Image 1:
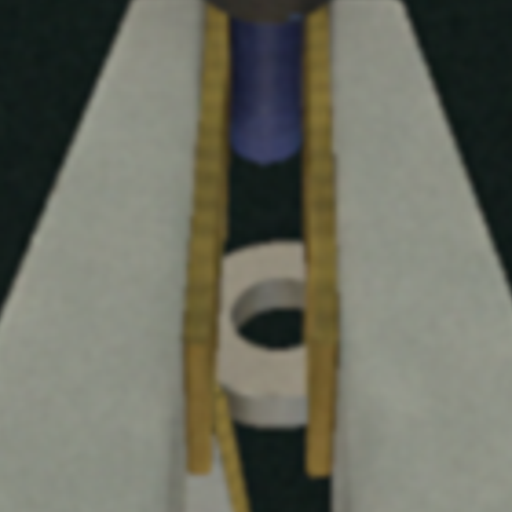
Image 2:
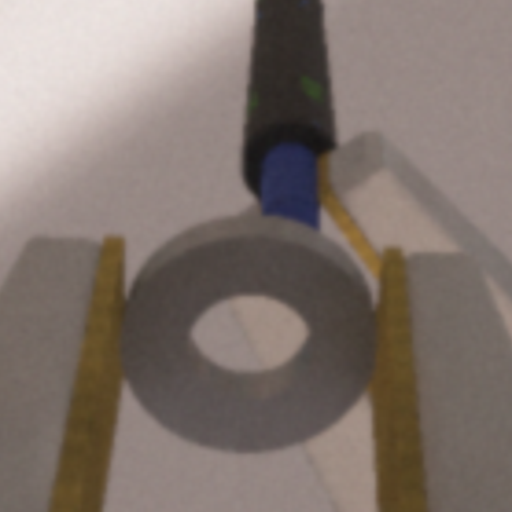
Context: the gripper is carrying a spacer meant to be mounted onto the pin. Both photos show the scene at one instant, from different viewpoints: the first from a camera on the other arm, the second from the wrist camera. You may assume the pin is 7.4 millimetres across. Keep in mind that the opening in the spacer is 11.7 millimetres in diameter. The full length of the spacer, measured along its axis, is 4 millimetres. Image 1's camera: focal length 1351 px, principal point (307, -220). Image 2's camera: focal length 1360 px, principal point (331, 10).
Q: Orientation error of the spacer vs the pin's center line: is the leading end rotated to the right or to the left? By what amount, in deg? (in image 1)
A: Left, 3°
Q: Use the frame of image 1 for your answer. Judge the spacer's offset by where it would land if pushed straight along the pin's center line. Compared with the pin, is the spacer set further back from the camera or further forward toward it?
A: Further back
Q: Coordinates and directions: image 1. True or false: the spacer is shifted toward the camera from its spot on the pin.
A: False
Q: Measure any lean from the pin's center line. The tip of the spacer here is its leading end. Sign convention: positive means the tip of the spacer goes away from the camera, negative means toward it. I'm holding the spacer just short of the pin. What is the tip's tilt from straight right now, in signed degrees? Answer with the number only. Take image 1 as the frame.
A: 6
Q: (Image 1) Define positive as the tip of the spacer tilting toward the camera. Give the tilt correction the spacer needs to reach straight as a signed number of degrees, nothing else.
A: 6
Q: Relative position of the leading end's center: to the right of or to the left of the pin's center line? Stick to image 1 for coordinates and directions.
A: Right
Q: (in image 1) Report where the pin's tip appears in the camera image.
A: (265, 142)
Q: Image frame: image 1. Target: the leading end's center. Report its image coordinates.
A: (280, 313)
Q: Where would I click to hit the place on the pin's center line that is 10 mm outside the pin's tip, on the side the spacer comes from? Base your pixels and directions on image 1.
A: (264, 214)
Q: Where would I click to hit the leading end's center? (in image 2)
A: (249, 322)
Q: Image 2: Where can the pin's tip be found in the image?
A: (290, 225)
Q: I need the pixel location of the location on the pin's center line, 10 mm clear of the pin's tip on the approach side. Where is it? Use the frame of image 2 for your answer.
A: (291, 259)
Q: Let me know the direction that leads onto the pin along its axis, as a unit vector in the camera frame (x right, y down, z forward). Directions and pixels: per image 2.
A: [-0.03, -0.24, 0.97]
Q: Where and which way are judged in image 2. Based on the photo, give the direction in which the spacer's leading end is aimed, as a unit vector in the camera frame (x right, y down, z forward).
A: [-0.05, -0.36, 0.93]
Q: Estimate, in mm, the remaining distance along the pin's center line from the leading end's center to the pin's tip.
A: 30.1 mm
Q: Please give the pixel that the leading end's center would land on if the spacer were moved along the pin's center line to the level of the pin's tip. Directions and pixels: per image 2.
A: (256, 206)
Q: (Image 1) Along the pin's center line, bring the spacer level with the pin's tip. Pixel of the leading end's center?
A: (285, 113)
